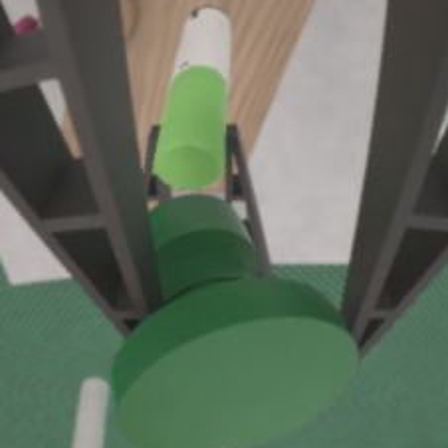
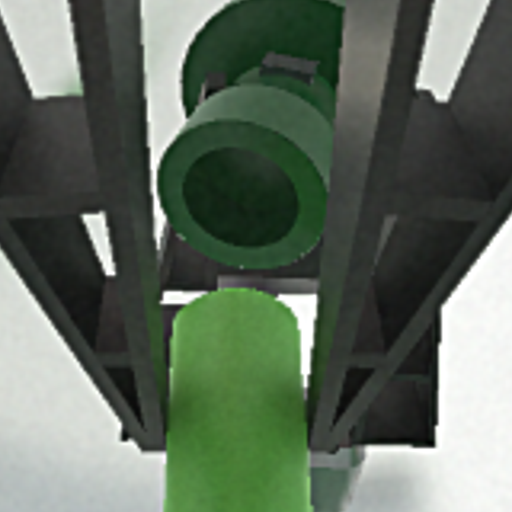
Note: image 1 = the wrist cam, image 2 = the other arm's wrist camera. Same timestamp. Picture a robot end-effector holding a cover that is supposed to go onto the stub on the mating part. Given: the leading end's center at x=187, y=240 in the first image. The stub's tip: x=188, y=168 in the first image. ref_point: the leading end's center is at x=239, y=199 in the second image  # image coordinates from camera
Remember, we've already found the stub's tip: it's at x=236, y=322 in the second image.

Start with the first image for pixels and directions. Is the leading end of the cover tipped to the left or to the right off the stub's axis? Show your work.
Leading end at x=187, y=240
50 mm back along its center line: x=233, y=375
If it were straight, that would be at x=176, y=395
The difference has a component of 54.2 px to the right
At about 4.17 px/mm, that's 54.2 / 4.17 = 13.0 mm
Its tail end leans asin(13.0 / 50) = 15° that way, so its leading end points to the left
Answer: left
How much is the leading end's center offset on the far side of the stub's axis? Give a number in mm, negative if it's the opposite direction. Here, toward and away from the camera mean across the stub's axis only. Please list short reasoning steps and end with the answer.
Leading end at x=187, y=240, stub at x=188, y=168
Gap along the axis ≈ 23.5 mm
Pushed straight on, it lands at x=192, y=188
Its miss has a component of 19.7 px further from the camera
Scale that way ≈ 2.26 px/mm
Offset = 19.7 / 2.26 = 8.7 mm
Answer: +8.7
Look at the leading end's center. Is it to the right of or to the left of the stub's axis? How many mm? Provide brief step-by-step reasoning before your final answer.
Leading end at x=187, y=240, stub at x=188, y=168
Gap along the axis ≈ 23.5 mm
Pushed straight on, it lands at x=192, y=188
Its miss has a component of 6.0 px to the right
Scale that way ≈ 3.08 px/mm
Offset = 6.0 / 3.08 = 1.9 mm
Answer: 1.9 mm right
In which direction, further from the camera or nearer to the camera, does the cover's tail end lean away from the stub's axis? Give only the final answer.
nearer
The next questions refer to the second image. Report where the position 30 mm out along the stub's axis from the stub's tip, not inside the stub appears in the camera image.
x=235, y=211
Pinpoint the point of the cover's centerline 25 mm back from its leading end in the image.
x=270, y=141
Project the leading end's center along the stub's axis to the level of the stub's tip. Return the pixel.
x=241, y=289
